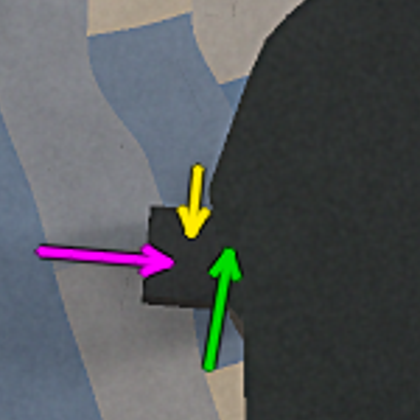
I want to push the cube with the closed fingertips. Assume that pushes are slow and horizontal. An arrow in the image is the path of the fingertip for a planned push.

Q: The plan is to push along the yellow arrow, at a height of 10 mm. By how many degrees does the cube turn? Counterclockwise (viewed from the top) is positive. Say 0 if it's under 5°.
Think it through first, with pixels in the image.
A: The push goes from [198, 168] to [191, 233].
In the image, it goes mostly down.
The center of mass is at [189, 260].
The push's line passes through the center of mass.
Pushing down, through the center of mass, slides it with almost no turn.
Answer: 0
